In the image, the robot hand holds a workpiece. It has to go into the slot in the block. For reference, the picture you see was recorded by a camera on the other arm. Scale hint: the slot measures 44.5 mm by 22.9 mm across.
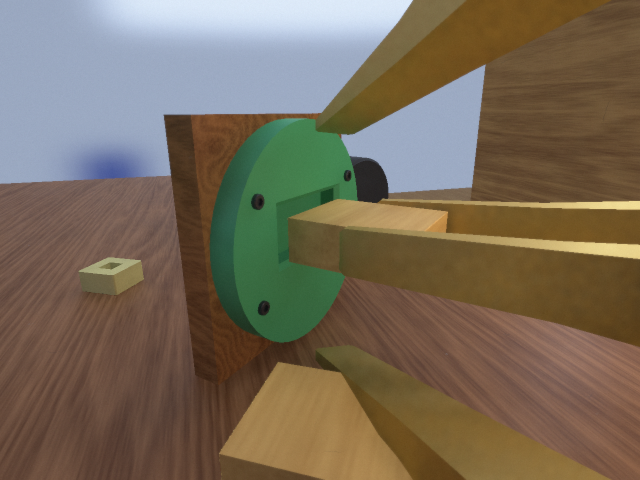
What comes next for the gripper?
It's lined up and straight, so push it straight in.
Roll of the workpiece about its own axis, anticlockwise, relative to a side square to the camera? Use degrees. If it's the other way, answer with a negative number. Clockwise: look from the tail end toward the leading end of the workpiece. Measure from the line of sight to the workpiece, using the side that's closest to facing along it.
+19
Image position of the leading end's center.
(314, 227)
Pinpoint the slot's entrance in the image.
(312, 223)
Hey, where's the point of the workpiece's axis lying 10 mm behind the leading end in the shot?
(336, 231)
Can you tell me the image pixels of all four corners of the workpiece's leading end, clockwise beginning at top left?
(287, 217), (337, 198), (337, 235), (288, 261)
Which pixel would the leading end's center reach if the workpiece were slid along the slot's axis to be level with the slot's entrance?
(309, 226)
